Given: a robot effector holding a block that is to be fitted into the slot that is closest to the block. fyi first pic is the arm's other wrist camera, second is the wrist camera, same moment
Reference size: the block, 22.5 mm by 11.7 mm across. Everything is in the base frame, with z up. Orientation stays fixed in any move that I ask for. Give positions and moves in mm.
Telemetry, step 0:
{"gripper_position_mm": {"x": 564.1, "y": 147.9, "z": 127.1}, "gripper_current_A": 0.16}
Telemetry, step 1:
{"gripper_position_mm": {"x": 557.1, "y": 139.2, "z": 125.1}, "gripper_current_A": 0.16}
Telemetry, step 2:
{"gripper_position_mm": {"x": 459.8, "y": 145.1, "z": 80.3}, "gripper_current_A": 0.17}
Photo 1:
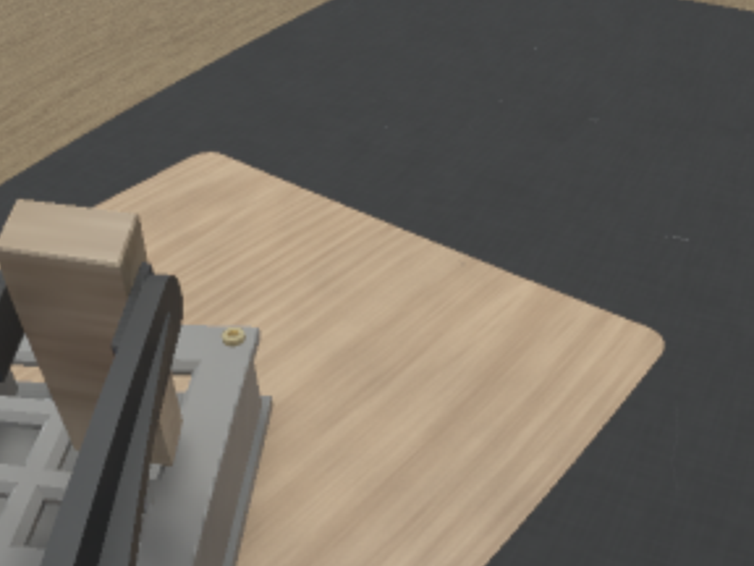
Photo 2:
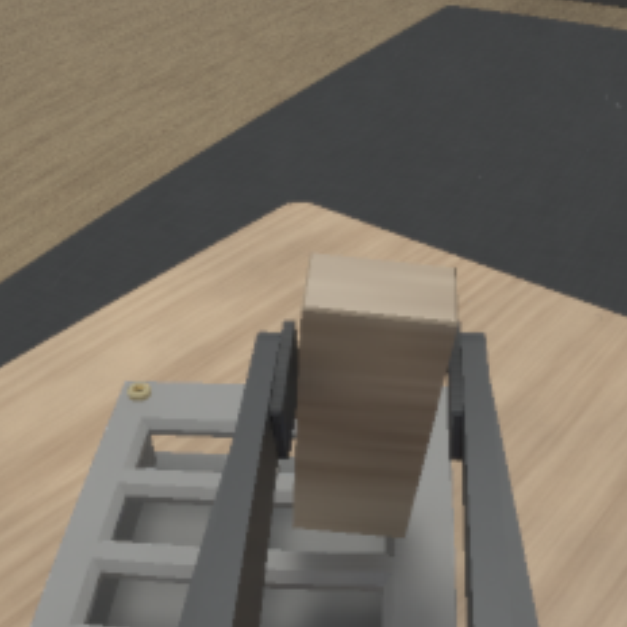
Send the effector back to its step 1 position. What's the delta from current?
{"x": 97.3, "y": -5.9, "z": 44.8}
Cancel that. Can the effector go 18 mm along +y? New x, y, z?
{"x": 459.8, "y": 163.1, "z": 80.3}
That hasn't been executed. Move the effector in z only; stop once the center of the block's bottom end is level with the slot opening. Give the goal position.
{"x": 459.8, "y": 145.1, "z": 77.0}
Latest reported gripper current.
0.17 A
